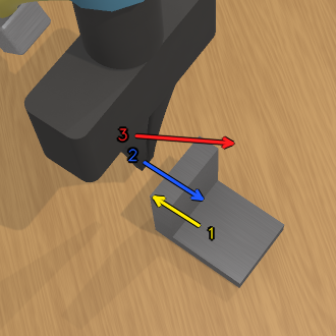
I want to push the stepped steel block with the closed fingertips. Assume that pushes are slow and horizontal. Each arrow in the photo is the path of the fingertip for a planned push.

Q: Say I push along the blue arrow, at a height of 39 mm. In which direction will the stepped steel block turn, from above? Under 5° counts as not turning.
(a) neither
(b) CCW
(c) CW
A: a
